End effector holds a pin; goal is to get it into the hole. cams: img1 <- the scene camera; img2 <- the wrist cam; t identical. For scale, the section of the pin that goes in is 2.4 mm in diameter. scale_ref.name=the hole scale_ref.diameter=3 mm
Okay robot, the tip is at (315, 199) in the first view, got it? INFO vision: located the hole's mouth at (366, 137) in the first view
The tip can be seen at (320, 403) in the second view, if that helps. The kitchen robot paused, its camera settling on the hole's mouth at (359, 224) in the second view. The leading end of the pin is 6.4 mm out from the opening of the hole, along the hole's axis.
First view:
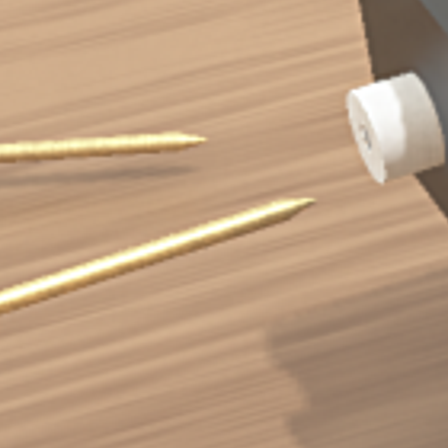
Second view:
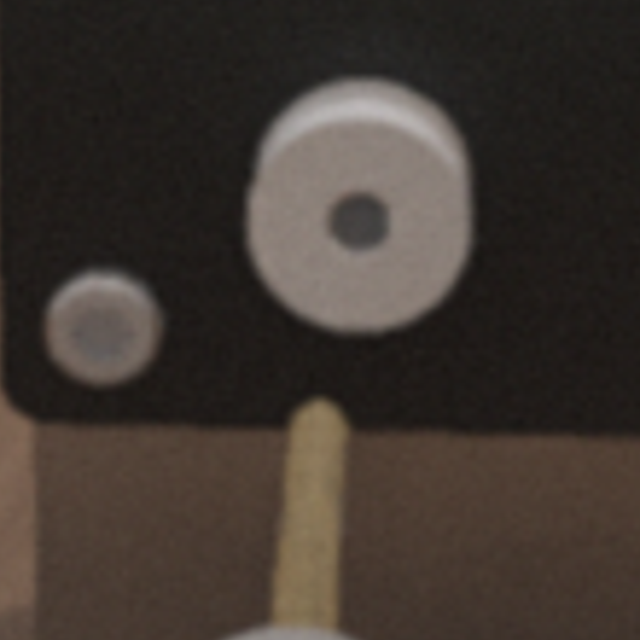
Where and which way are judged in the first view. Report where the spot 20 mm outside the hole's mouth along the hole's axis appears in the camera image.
(187, 193)

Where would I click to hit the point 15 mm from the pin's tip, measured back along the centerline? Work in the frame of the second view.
(311, 519)

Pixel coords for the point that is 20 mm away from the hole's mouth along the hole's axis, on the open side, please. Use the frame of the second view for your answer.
(345, 356)

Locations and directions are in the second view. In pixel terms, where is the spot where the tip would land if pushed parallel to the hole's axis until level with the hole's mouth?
(325, 360)

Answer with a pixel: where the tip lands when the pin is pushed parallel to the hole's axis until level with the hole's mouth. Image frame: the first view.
(370, 182)

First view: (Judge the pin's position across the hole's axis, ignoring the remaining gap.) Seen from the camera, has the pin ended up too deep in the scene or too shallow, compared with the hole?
Too deep

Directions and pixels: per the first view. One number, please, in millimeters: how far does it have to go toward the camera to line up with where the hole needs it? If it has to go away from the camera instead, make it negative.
+5.1 mm
